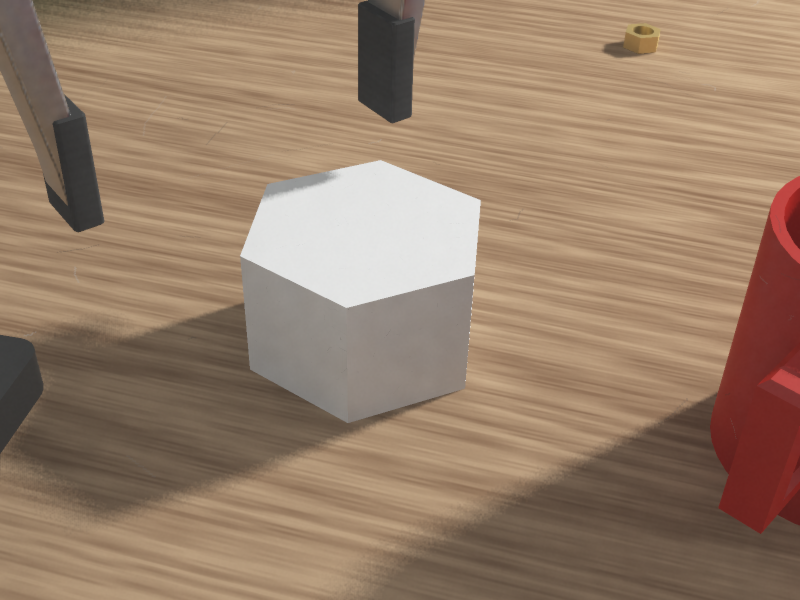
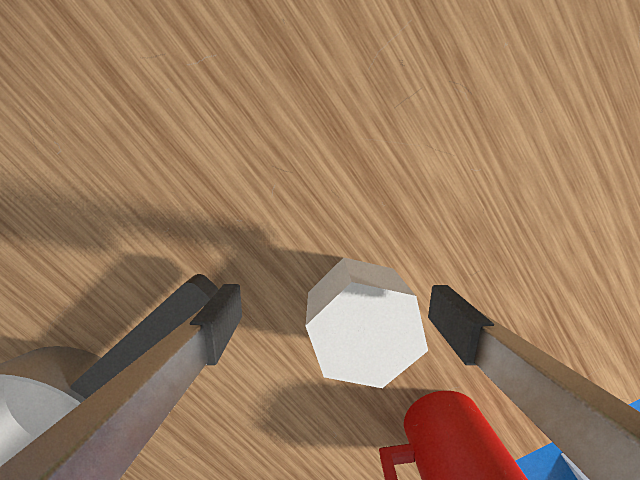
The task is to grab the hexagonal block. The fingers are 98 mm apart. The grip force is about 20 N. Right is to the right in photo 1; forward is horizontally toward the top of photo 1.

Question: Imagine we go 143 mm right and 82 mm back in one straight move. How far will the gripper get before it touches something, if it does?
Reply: About 121 mm
